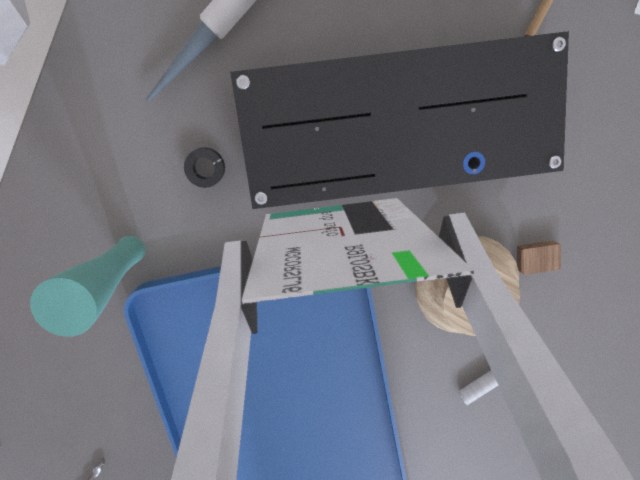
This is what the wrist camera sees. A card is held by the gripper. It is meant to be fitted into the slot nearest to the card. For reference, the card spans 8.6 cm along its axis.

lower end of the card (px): (331, 207)
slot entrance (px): (323, 181)
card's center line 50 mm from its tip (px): (343, 242)
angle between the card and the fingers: 36.4°
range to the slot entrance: 24.0 cm
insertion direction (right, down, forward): [-0.05, -0.28, 0.96]

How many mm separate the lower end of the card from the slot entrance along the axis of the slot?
Hard to tell when looking along the axis: about 45 to 70 mm. A side view would help.
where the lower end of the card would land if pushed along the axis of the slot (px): (324, 185)

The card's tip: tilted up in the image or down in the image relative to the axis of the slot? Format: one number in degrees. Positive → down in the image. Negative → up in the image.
0.0

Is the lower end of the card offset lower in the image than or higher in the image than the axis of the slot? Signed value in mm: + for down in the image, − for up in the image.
+1.8

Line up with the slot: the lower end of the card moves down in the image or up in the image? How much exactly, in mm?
up, 1.8 mm
